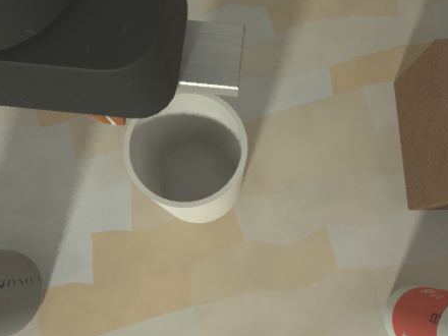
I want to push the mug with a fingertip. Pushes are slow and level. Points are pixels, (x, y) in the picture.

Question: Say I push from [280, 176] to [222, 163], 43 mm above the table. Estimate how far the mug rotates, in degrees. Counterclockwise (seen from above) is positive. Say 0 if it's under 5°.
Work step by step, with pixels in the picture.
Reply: In the picture, it goes mostly left.
The center of mass is at [196, 161].
The push's line passes through the center of mass.
Pushing left, through the center of mass, slides it with almost no turn.
Answer: 0
